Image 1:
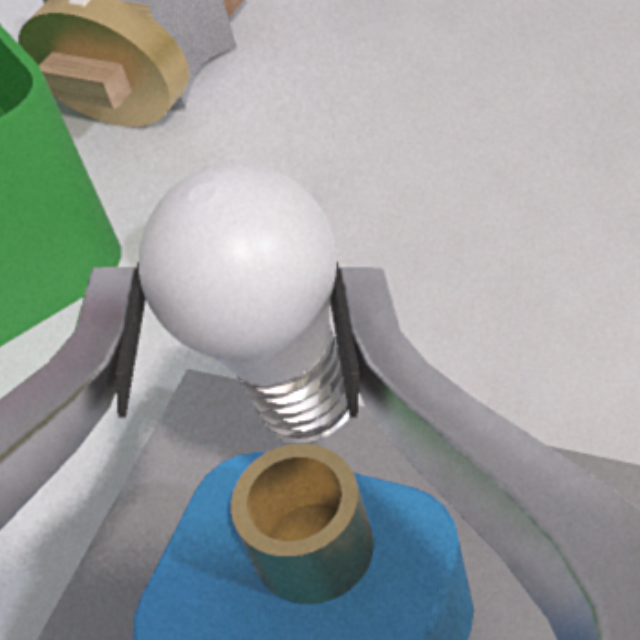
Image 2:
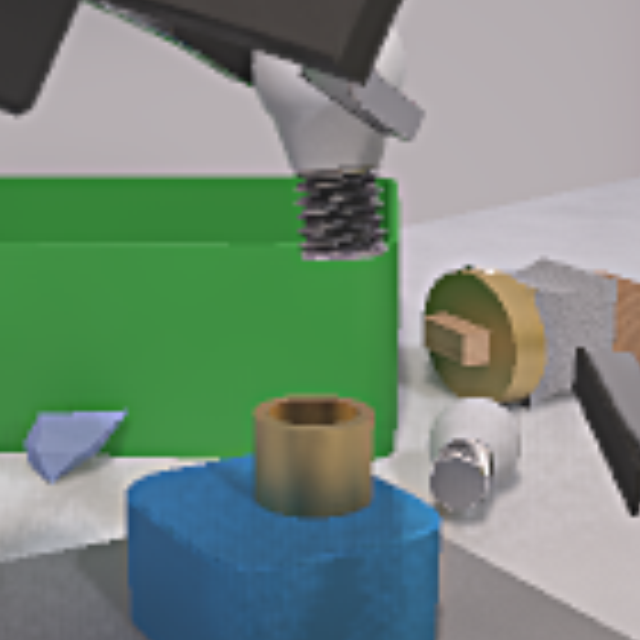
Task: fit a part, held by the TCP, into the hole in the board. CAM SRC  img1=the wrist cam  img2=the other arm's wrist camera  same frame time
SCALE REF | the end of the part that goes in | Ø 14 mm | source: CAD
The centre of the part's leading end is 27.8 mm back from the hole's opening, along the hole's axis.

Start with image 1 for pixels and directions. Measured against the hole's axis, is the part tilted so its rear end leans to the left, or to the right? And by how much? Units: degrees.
5.5° left
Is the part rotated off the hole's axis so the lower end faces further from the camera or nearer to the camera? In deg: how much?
1.5° nearer
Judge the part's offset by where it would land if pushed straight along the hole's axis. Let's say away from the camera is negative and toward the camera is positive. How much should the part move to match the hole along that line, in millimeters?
-6 mm
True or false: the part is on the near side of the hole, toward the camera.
True
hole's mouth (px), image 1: [293, 497]
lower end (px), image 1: [310, 403]
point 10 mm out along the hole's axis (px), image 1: [279, 461]
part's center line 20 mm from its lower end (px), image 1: [262, 309]
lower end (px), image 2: [343, 255]
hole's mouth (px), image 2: [313, 411]
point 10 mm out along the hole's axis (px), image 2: [313, 353]
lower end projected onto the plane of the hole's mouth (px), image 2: [342, 426]
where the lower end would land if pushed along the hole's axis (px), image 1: [347, 512]
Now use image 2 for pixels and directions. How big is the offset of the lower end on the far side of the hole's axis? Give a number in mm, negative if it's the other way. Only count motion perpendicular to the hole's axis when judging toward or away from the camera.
-8
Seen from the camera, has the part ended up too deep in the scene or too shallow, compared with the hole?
Too shallow
